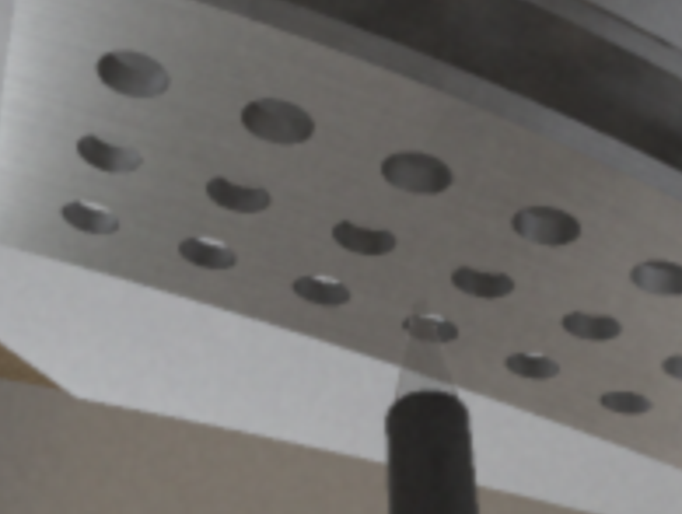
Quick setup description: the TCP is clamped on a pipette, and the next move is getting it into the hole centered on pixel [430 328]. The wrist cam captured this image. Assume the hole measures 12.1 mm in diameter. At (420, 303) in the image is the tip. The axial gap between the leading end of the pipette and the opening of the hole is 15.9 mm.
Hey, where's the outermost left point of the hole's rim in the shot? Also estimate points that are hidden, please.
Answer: (402, 323)

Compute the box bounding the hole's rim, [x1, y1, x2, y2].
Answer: [402, 314, 458, 342]

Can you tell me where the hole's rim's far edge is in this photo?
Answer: (427, 341)

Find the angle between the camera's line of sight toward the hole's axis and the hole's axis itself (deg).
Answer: 62.2°

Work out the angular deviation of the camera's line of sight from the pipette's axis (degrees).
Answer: 40.5°

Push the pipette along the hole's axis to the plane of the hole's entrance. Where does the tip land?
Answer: (435, 228)

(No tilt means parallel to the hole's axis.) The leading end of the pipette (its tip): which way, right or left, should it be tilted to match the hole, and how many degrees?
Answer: Right, 9.9°

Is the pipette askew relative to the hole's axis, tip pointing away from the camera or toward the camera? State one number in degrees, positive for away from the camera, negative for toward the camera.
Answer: +21.4

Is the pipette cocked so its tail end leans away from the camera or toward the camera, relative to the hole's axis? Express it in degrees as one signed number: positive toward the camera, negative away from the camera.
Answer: +21.4

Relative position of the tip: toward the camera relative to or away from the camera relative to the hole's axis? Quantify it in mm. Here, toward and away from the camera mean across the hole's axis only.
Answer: Toward, 38.7 mm

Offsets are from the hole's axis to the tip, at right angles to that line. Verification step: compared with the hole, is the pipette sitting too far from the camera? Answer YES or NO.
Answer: NO

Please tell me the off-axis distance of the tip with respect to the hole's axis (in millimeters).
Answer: 38.8 mm
